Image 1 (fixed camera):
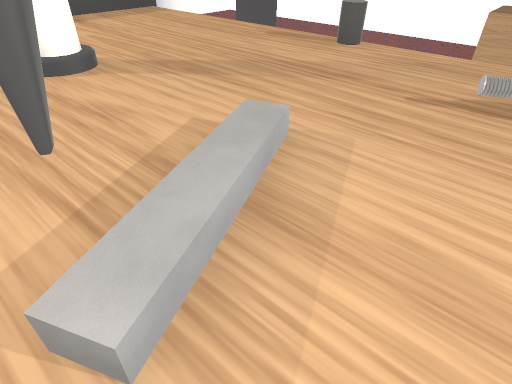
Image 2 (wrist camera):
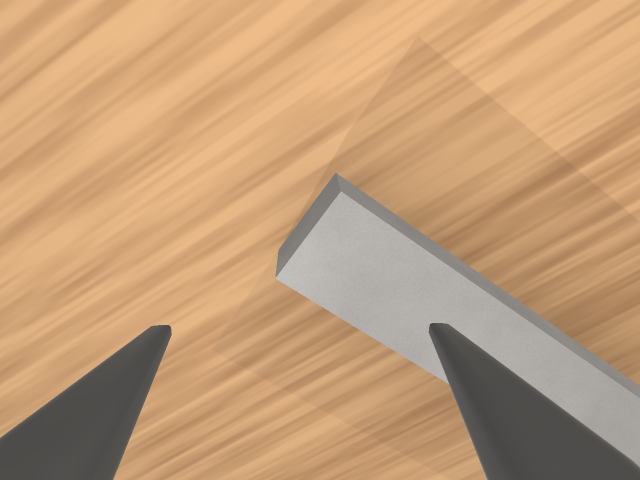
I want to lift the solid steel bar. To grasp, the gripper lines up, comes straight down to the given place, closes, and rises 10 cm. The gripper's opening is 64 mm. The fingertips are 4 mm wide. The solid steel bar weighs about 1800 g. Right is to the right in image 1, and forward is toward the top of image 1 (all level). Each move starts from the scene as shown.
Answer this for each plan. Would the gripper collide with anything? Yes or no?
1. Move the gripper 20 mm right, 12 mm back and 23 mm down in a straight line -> No
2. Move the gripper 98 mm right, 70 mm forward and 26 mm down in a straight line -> No
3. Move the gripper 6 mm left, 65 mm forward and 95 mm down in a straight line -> Yes
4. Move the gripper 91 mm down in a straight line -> Yes
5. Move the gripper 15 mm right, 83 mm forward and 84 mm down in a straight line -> Yes
